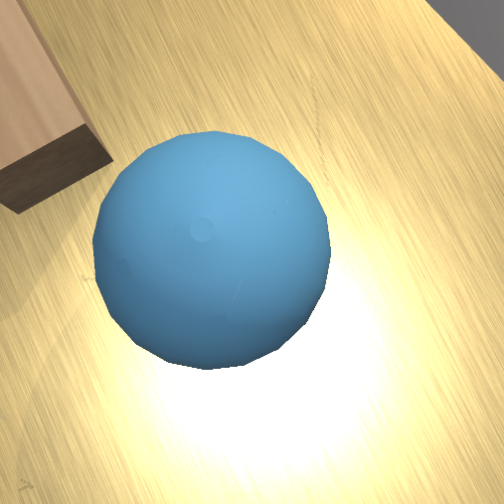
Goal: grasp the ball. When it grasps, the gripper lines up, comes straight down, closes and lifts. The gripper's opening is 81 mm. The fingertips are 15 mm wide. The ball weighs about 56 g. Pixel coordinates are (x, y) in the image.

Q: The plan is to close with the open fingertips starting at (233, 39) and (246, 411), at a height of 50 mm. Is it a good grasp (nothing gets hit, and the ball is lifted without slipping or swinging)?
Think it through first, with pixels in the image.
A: Way in: clear.
The fingers overlap it by 6 mm from their tips.
They meet a corner or a slope.
That's too steep for friction to hold.
Answer: No.
